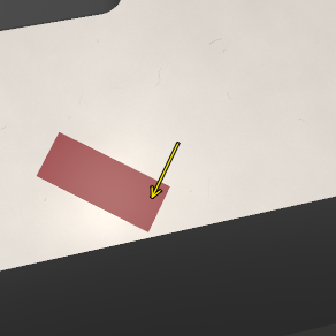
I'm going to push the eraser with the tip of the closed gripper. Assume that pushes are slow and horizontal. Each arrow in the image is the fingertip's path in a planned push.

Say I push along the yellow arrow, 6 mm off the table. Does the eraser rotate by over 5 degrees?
Yes
